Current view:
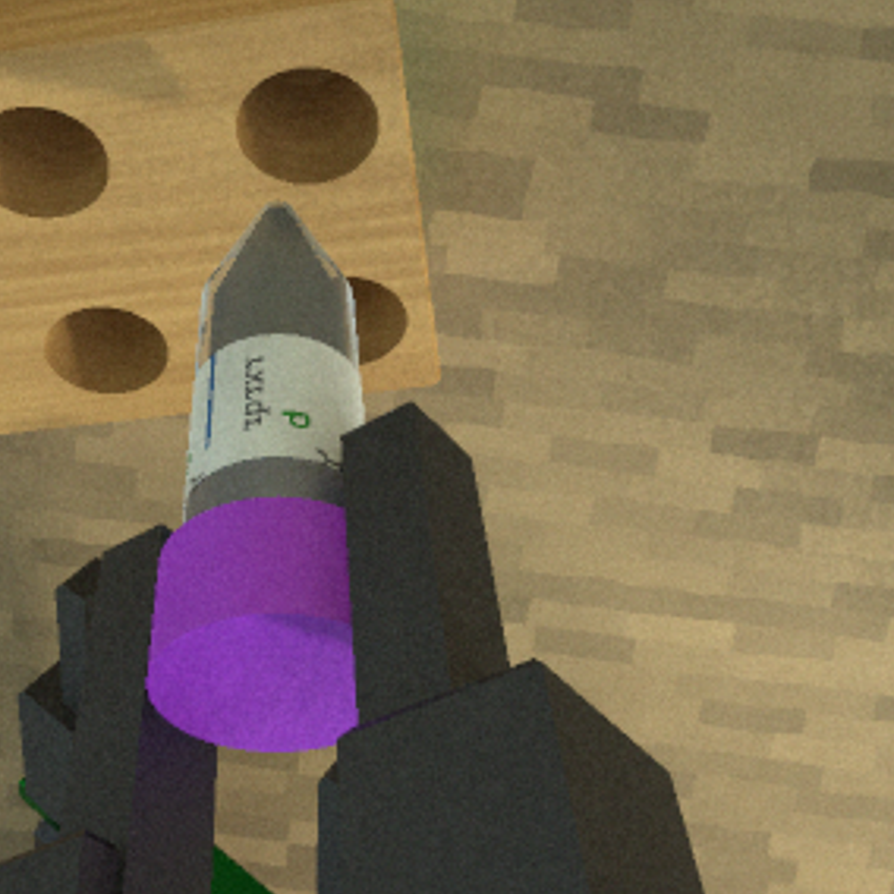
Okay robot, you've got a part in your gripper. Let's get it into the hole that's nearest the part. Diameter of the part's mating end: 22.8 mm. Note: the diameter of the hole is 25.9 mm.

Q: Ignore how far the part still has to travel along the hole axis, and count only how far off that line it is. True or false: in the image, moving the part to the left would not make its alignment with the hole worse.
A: False
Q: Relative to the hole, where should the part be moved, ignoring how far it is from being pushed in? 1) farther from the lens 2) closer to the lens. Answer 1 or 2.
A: 2
